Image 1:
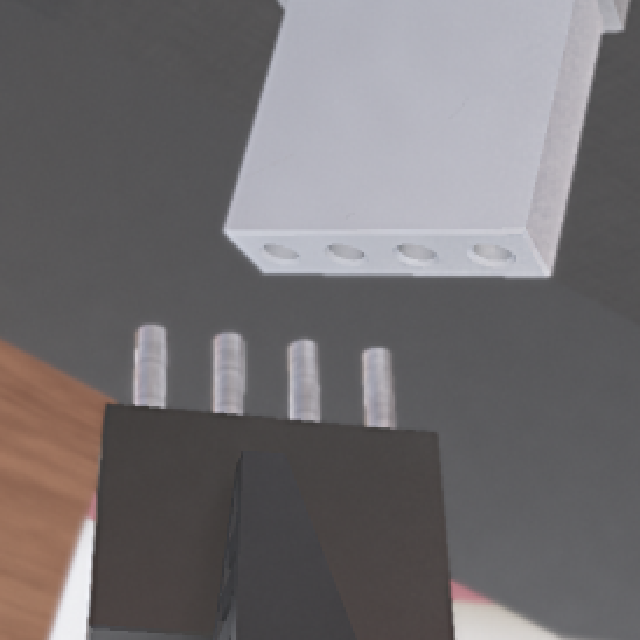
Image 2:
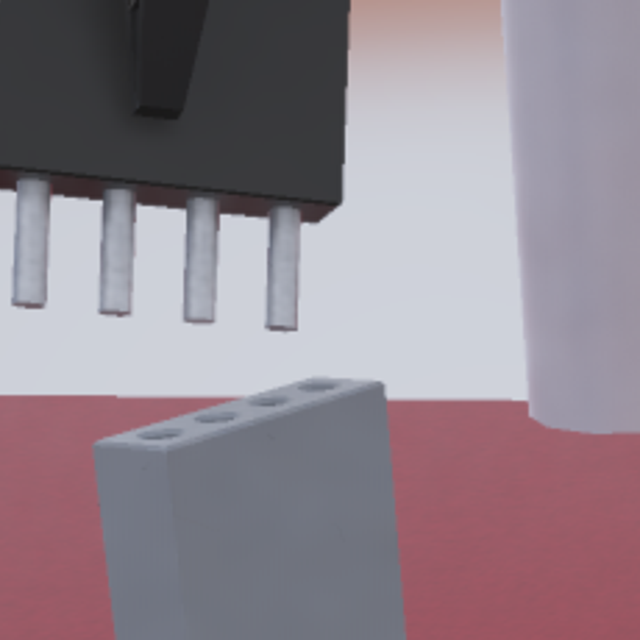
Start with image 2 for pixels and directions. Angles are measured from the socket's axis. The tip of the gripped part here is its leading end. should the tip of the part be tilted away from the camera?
yes
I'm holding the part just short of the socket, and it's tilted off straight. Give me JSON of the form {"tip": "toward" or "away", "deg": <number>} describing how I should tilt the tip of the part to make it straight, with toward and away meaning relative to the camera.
{"tip": "away", "deg": 18.6}
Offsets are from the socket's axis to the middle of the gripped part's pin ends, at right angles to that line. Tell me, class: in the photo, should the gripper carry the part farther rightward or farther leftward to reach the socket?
It should carry it farther rightward.
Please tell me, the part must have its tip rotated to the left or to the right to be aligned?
To the right.
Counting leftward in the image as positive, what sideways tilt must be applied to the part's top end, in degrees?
8.1°
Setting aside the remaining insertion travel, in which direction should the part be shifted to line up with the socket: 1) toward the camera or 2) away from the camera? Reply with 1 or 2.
2
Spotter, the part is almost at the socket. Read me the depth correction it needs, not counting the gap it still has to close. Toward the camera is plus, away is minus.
-7.2 mm
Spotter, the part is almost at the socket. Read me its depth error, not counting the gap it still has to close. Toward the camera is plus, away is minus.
+7.2 mm
